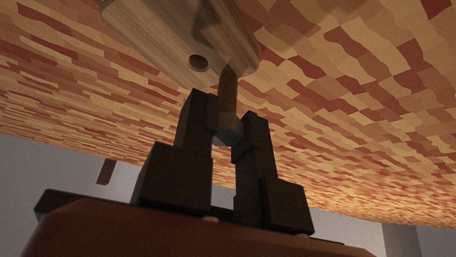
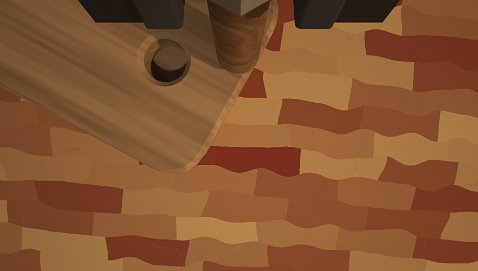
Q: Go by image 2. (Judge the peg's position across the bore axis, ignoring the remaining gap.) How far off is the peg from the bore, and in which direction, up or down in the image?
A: 1.4 mm up
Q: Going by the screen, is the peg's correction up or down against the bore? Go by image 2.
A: The correction is down on the screen.
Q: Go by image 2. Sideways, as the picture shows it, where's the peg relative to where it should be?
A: Too far right
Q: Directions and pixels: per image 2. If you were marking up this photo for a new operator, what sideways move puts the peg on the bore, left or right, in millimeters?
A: Left, 22.9 mm
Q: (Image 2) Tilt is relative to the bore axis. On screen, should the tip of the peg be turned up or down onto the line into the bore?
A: up
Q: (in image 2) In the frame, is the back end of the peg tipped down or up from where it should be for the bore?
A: up
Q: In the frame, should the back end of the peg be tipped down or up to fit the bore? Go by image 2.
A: down
